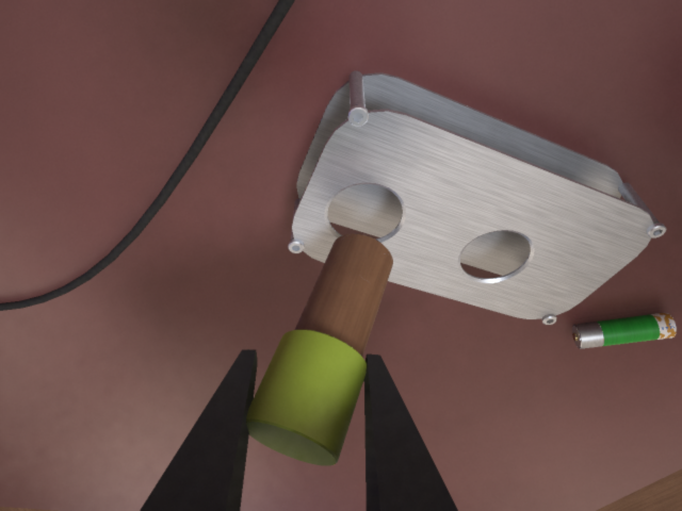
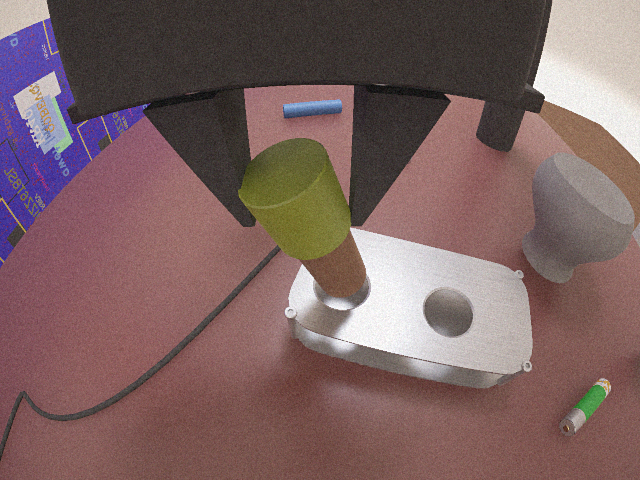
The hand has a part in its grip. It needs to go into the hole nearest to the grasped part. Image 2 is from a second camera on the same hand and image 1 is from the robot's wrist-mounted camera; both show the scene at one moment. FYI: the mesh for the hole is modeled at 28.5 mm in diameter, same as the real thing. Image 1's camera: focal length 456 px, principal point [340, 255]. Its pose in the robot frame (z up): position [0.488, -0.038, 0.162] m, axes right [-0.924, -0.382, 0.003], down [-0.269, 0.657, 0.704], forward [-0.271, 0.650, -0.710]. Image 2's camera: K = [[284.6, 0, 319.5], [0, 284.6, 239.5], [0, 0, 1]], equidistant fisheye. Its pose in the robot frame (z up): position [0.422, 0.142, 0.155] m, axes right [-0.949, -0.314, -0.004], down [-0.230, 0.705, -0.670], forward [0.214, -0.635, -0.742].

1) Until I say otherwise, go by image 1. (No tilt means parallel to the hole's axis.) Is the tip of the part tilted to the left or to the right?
The tip is tilted to the right.
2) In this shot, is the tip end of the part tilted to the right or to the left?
It's tilted to the right.
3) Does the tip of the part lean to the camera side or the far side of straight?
It leans to the camera side, by 5°.
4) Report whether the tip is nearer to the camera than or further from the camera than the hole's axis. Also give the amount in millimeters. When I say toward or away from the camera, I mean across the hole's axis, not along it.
further, 5 mm
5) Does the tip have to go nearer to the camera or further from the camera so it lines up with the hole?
nearer
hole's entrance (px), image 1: [365, 216]
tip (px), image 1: [364, 251]
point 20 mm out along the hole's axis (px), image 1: [367, 253]
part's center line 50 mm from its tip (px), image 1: [315, 375]
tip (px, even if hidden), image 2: [343, 276]
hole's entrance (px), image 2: [342, 284]
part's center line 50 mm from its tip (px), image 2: [305, 213]
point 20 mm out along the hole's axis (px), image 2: [344, 261]
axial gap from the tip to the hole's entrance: 15 mm
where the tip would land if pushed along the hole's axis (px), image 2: [341, 292]
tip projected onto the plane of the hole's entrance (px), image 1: [362, 225]
